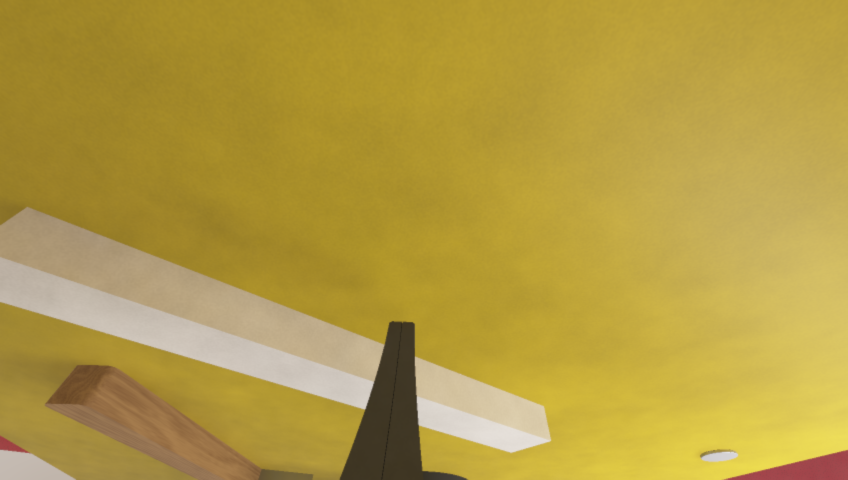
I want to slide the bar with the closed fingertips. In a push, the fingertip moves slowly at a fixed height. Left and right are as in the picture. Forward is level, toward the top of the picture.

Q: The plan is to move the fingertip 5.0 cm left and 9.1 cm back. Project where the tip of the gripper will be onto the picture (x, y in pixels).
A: [320, 411]

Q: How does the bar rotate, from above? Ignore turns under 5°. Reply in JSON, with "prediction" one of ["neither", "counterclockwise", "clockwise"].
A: {"prediction": "clockwise"}
